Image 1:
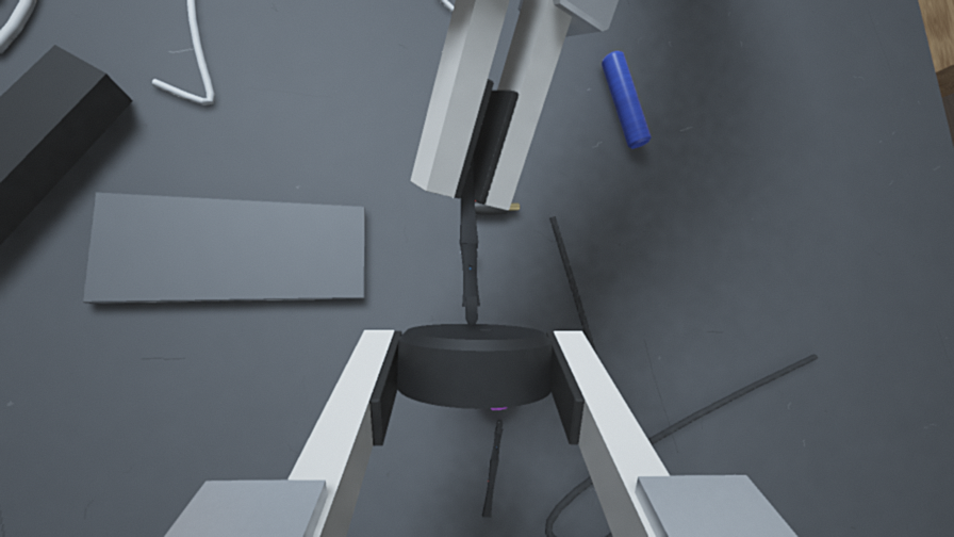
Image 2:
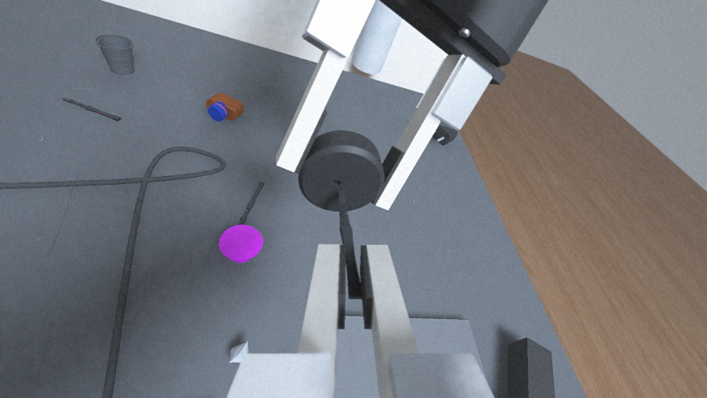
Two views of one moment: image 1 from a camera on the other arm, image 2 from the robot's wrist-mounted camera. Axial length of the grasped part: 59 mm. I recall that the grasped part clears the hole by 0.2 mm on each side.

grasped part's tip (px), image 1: [471, 324]
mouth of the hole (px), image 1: [485, 330]
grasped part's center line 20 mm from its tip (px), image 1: [469, 259]
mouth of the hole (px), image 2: [336, 182]
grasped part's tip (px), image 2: [340, 192]
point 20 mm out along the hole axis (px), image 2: [338, 210]
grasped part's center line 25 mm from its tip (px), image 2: [345, 228]
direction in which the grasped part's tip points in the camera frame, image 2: [-0.14, -0.69, 0.71]
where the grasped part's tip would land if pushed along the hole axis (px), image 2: [340, 190]
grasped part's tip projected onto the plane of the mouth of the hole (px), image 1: [471, 328]
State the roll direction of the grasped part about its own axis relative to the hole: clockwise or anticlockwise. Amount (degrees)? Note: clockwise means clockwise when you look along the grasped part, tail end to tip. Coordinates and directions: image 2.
Hard to tell from this view: somewhere between 0° and 36° anticlockwise. A closer look or another angle would help.
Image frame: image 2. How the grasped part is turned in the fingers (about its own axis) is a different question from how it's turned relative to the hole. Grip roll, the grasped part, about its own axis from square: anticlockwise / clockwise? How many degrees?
Unclear from this view: probably between 26° clockwise and 9° anticlockwise. A closer look or another angle would help.
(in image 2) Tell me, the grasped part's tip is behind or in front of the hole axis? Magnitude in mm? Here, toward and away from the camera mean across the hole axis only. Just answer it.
5.3 mm behind
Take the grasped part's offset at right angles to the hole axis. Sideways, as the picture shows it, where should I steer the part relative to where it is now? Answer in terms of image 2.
Further left
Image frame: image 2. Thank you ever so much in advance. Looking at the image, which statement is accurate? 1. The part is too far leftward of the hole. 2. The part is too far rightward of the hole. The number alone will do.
2
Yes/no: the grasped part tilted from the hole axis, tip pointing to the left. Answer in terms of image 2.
yes
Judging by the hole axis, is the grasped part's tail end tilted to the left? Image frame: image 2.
no
